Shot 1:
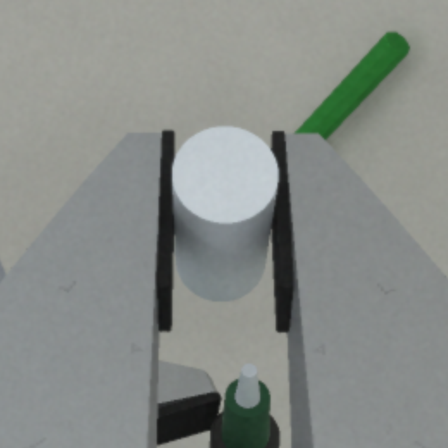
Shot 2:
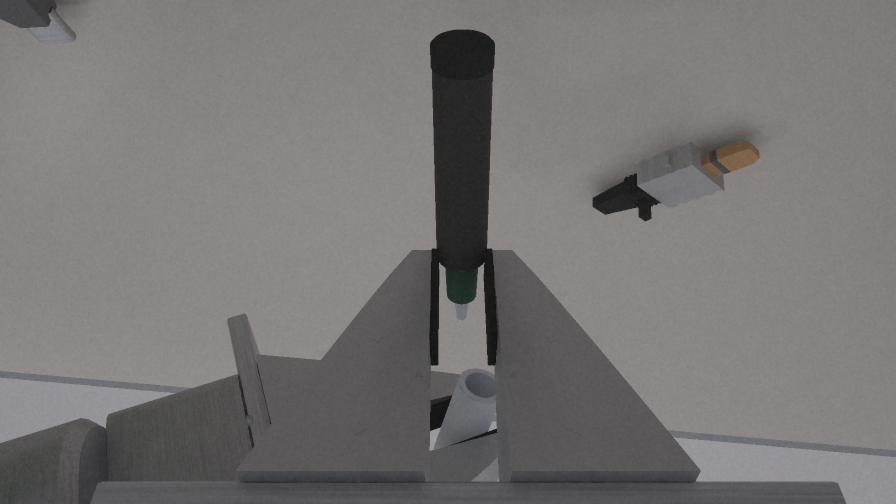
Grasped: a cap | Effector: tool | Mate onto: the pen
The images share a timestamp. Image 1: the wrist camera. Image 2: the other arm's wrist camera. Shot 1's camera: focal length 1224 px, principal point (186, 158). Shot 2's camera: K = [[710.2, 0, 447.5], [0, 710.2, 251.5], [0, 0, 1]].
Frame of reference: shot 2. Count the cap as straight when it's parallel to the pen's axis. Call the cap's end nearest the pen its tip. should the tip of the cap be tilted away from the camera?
no
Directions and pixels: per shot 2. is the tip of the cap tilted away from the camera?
yes
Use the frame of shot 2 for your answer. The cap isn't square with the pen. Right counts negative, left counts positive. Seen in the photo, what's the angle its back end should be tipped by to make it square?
-15°
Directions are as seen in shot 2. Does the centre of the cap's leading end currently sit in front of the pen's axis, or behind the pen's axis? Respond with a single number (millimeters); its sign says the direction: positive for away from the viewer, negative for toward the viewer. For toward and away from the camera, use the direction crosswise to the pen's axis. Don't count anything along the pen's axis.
-2.7
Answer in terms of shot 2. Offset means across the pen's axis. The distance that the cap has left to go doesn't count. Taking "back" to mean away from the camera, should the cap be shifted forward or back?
back
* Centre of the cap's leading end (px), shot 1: (220, 259)
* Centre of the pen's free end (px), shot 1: (249, 370)
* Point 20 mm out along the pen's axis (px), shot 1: (254, 293)
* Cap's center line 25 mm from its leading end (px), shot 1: (224, 185)
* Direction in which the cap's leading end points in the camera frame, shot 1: [0.01, 0.43, 0.90]
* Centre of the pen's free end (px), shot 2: (461, 316)
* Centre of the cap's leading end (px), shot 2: (481, 384)
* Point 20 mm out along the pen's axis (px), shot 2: (461, 370)
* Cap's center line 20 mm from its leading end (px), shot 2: (462, 435)
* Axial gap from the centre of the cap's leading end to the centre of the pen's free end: 22.4 mm
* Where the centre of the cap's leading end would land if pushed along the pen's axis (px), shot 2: (483, 325)
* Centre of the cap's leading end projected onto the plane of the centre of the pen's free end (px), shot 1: (218, 347)
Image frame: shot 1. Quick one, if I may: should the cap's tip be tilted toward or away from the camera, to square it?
Toward
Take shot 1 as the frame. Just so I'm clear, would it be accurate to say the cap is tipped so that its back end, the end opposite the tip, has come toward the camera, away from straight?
Yes
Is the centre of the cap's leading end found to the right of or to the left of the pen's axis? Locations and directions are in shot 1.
Left
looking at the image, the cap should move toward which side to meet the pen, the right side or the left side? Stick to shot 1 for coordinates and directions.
the right side
